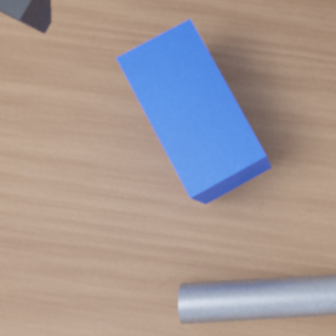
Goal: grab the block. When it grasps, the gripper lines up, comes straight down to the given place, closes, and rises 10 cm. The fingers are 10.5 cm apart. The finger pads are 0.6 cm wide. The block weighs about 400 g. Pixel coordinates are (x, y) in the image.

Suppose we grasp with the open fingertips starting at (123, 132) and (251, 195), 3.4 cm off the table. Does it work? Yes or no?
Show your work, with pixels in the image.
Way in: clear.
The fingers overlap it by 3.5 cm from their tips.
They meet a corner or a slope.
That's too steep for friction to hold.
Answer: No
